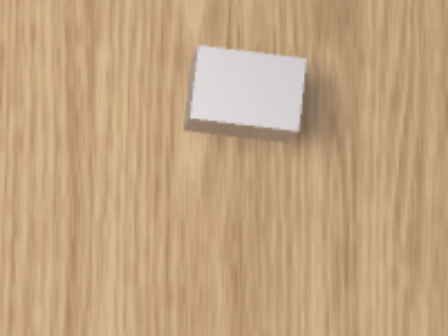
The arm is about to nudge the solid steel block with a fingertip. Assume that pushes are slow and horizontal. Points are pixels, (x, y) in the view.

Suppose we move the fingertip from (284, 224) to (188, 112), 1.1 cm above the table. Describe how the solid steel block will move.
It slides, and turns clockwise by about 30° (seen from above).
